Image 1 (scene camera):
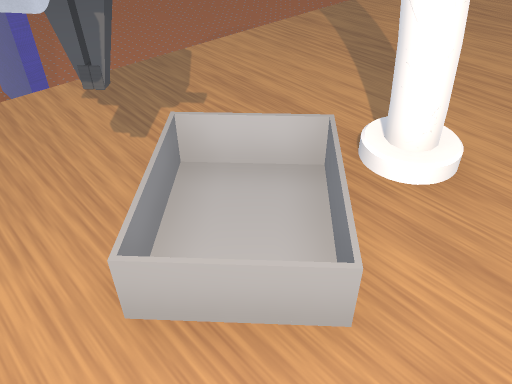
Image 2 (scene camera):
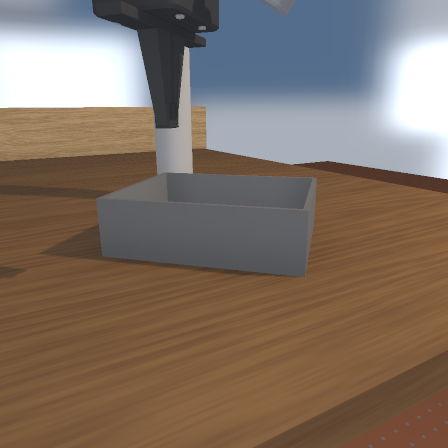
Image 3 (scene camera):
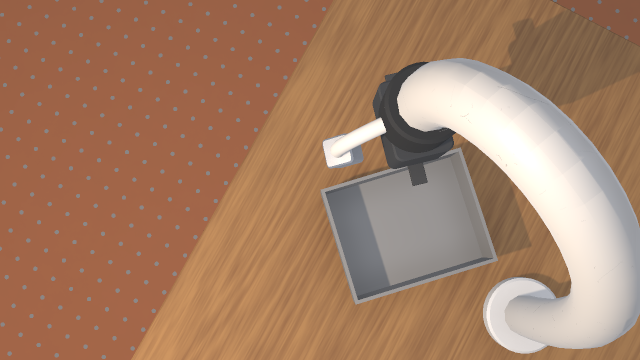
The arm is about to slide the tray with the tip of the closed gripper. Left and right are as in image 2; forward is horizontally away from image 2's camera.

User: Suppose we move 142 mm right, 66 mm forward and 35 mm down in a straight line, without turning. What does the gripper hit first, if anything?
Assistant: Nothing
